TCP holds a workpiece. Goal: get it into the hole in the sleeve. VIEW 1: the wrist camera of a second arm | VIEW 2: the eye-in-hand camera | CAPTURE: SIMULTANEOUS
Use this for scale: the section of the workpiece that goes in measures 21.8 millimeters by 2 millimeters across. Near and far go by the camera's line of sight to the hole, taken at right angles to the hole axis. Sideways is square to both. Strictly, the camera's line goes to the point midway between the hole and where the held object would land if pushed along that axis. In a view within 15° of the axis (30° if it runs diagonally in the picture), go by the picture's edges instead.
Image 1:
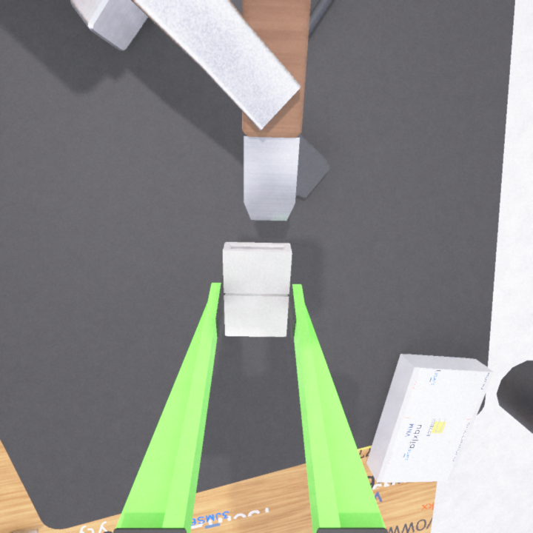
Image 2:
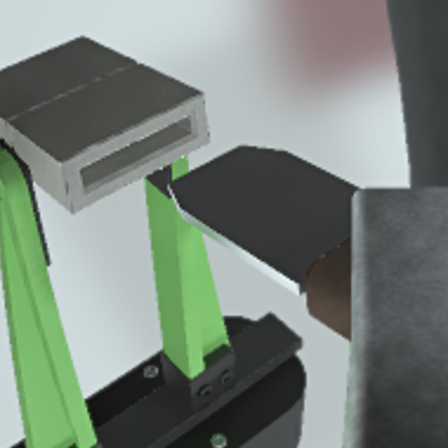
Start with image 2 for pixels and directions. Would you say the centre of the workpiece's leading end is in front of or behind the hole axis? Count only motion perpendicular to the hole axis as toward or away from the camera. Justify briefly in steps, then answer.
Image 2: tip at (205, 165), hole at (140, 152)
Image 1: tip at (268, 220), hole at (257, 246)
Let g be the gap along the axis, d the offset away from image 2's camera, and s the offset downward in image 2
s ≈ -3.7 mm
In image 2 it looks 10.4 mm out along the axis: 0.64 g + 0.77 d + 0.02 s = 10.4
In image 1 it looks 11.8 mm out along the axis: 0.92 g - 0.3 d - 0.25 s = 11.8
Solving: g = 12.8 mm, d = 3.0 mm
Answer: behind
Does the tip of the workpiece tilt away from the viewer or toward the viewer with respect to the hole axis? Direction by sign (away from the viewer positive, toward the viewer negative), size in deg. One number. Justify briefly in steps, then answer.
If it were straight, the workpiece would be seen about 44° from end-on
It's seen about 44° from end-on
Its tail end leans 44 - 44 = 0°
Answer: 0
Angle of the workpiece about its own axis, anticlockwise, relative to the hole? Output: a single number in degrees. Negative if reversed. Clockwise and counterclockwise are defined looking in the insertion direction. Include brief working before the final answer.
Across its tip, its midline runs from (167, 185) to (240, 147)
Matched to the hole, that would run from (167, 185) to (240, 147)
So it's rolled about 0°
Answer: 0
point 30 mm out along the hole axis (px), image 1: (258, 180)
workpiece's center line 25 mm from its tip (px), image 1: (270, 160)
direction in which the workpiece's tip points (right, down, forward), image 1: [-0.03, 0.90, 0.44]
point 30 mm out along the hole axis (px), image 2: (250, 219)
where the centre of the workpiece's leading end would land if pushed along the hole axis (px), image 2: (162, 140)
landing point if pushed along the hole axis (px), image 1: (267, 246)
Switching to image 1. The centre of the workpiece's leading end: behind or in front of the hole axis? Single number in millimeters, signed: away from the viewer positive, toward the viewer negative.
0.2
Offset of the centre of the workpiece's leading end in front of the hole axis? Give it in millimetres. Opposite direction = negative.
-0.2
